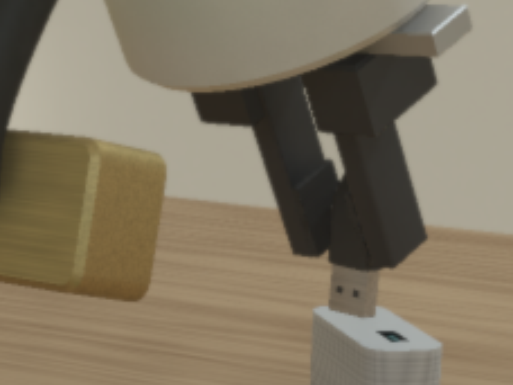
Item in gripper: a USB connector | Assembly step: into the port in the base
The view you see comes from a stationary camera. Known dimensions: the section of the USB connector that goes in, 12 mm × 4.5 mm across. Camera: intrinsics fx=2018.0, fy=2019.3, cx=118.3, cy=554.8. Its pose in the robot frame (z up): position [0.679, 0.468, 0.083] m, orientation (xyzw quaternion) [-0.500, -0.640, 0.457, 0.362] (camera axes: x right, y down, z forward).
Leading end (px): (351, 313)
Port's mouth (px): (392, 336)
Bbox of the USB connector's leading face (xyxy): [327, 307, 375, 318]
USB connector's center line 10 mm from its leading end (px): (355, 273)
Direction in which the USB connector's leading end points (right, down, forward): [-0.05, 0.94, 0.33]
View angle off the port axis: 78°
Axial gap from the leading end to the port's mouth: 6.4 mm
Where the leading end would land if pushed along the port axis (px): (350, 338)
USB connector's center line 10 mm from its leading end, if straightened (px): (353, 273)
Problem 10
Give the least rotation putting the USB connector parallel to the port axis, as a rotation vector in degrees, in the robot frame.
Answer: [3, 0, 0]
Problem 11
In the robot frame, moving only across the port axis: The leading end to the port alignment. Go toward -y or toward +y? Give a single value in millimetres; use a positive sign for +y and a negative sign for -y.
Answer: 10.0
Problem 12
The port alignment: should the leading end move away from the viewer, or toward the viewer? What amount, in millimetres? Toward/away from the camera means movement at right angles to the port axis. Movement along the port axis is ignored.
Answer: Hard to tell from this view: probably between 1.0 mm away and 12.0 mm away. I'd look again from closer, or from another side.
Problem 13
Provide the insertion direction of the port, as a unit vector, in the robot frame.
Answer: [0.00, 0.00, -1.00]
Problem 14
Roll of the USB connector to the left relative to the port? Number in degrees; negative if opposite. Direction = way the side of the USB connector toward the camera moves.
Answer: -31
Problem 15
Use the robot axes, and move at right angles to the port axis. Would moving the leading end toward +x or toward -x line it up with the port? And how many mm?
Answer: Hard to tell from this view: probably between 13.0 mm -x and 3.0 mm -x. I'd look again from closer, or from another side.
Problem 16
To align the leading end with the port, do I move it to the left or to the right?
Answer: Right
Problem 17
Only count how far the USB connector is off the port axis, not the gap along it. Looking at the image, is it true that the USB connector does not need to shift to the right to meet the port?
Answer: No
